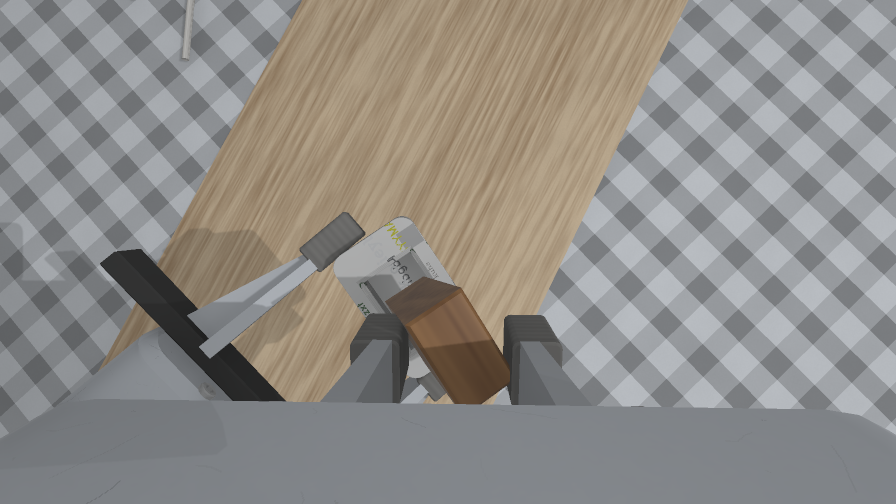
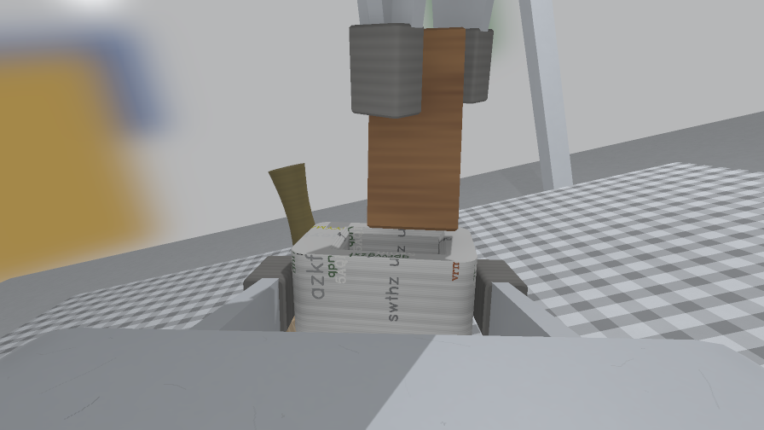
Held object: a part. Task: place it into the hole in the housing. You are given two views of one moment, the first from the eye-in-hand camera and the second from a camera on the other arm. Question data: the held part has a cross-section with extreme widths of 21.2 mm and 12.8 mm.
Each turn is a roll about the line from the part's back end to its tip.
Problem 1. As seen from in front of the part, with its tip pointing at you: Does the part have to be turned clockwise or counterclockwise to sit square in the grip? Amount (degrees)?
33° counterclockwise
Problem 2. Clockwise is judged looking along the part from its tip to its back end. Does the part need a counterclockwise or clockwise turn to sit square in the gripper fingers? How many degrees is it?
33° counterclockwise
